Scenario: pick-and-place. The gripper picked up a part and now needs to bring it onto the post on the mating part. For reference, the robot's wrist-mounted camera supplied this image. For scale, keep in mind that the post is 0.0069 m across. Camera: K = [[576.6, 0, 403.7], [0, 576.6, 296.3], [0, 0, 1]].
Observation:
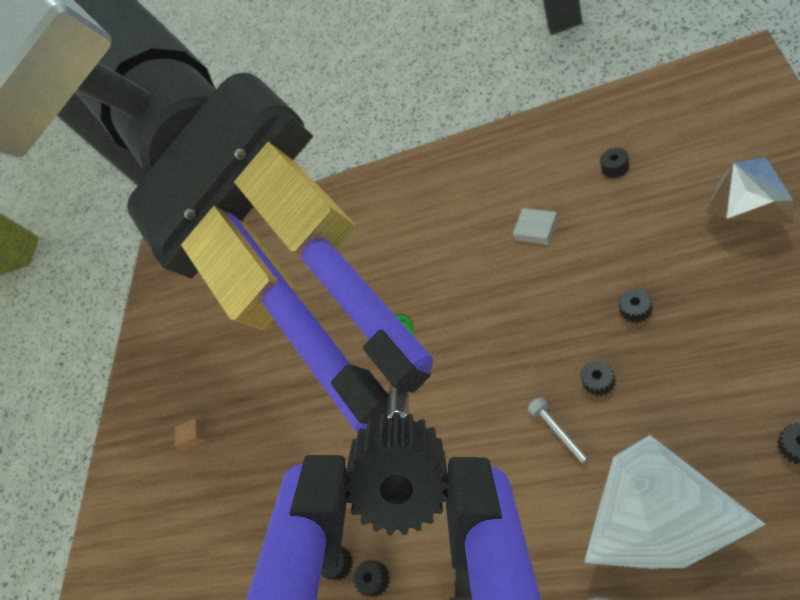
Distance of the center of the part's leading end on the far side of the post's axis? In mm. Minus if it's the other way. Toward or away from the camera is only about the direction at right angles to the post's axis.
-2

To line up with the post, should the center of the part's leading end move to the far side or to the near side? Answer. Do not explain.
far side

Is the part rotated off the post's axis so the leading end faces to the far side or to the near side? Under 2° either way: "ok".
near side

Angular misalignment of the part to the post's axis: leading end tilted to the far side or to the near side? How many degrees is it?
4° to the near side

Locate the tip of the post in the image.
(397, 422)

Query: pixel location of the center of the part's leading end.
(397, 455)

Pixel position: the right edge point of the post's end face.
(407, 422)

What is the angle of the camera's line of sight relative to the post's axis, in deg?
22

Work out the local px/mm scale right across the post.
3.3

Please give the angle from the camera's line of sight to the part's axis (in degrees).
30

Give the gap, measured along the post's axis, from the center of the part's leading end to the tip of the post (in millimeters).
27

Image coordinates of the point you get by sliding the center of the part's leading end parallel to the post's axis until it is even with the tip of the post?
(398, 415)

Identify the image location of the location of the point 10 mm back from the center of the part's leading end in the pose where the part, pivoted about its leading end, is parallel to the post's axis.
(396, 474)

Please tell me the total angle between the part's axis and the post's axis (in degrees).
4
